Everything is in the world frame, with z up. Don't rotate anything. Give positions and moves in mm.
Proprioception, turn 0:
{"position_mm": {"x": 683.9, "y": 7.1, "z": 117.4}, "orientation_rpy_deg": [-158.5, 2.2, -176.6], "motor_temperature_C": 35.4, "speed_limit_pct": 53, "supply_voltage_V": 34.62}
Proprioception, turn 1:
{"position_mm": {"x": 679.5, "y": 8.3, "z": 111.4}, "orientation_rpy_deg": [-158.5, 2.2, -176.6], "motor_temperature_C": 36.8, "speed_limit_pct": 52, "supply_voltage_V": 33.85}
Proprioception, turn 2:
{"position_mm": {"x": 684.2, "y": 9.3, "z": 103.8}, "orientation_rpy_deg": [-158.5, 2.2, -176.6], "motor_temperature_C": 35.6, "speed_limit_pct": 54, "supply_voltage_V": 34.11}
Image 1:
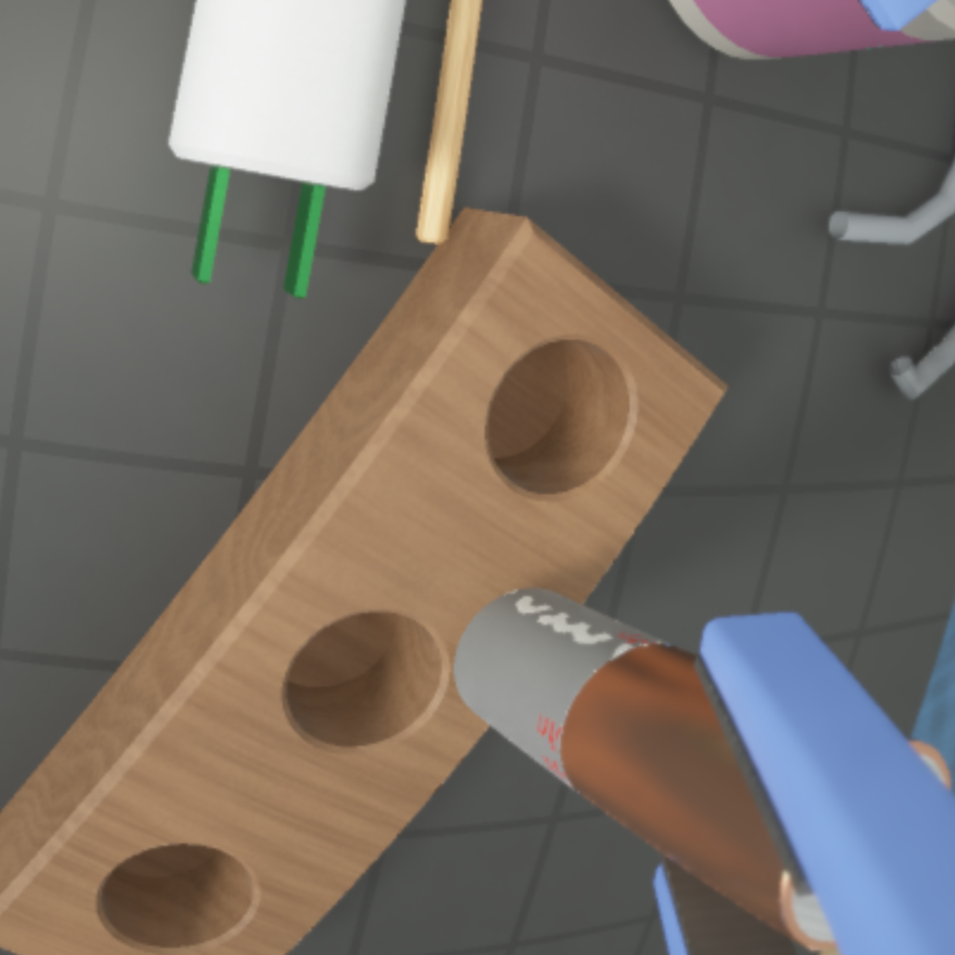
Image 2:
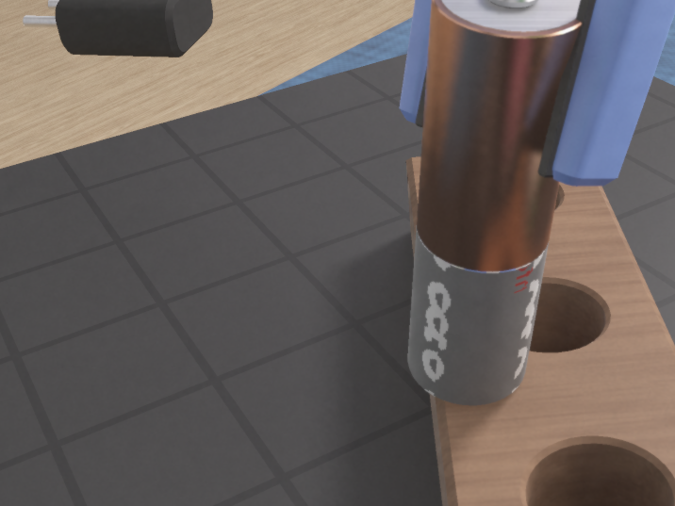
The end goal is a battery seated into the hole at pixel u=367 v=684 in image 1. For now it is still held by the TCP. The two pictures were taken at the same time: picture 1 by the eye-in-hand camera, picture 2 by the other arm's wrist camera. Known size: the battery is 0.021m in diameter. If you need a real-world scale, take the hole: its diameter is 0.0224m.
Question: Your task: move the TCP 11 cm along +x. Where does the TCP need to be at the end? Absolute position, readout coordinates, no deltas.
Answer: {"x": 794.2, "y": 9.3, "z": 103.8}
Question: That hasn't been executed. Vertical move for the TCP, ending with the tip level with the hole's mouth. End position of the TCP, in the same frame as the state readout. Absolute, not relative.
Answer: {"x": 684.2, "y": 9.3, "z": 102.1}
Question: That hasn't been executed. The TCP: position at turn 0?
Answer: {"x": 683.9, "y": 7.1, "z": 117.4}
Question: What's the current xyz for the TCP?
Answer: {"x": 684.2, "y": 9.3, "z": 103.8}
